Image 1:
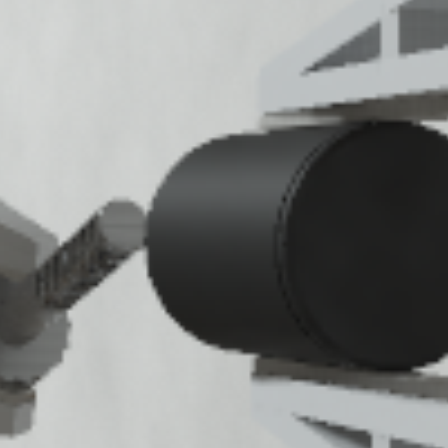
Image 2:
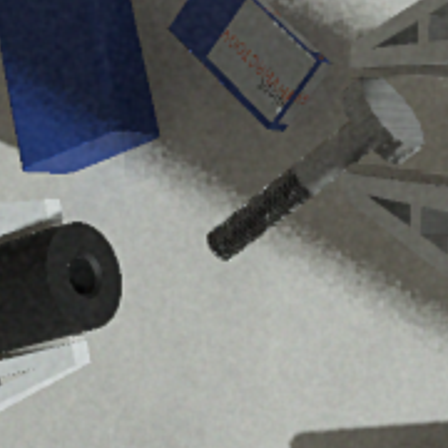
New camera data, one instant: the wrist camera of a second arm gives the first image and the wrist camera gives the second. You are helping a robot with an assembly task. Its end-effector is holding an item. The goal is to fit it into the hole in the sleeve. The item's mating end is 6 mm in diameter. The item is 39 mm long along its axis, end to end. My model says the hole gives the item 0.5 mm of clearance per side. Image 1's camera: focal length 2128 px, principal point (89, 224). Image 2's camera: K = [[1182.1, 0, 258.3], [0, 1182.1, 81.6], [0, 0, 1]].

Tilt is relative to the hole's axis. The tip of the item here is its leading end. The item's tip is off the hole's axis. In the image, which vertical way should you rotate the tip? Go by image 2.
Up

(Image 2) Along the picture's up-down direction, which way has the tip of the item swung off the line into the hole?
Downward

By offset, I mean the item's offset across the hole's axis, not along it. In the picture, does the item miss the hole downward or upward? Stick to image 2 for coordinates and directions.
It misses downward in the picture.

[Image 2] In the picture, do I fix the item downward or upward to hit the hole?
Fix it upward in the picture.

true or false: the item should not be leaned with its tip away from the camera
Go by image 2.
false

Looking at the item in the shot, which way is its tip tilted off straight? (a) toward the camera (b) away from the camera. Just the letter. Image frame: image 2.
a

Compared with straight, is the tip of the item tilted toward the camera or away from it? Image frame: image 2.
The tip is tilted 2° toward the camera.
